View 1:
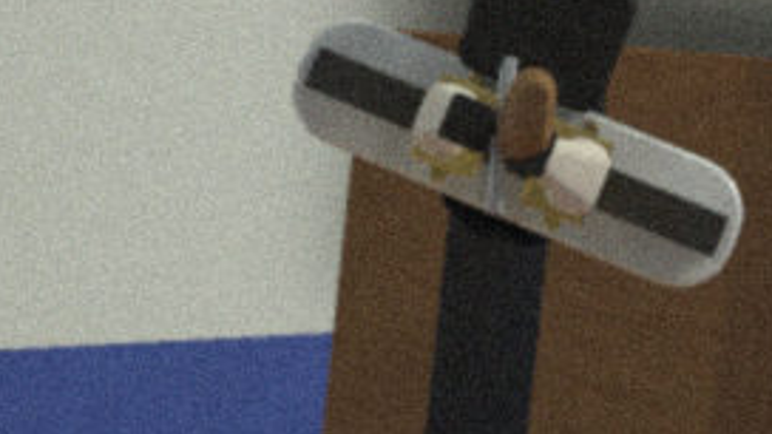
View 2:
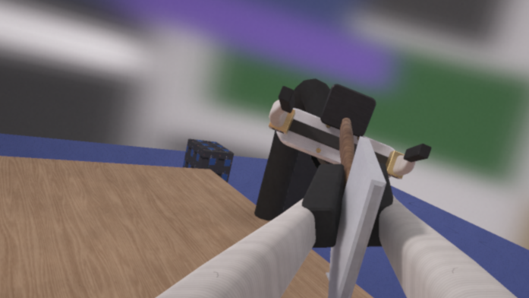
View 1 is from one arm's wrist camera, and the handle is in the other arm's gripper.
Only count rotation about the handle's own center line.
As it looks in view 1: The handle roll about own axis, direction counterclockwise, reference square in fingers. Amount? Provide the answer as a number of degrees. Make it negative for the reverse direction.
+17

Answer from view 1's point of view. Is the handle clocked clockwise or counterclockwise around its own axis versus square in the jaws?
Counterclockwise

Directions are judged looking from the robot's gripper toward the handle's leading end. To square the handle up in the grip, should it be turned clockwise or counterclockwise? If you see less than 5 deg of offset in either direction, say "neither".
Counterclockwise
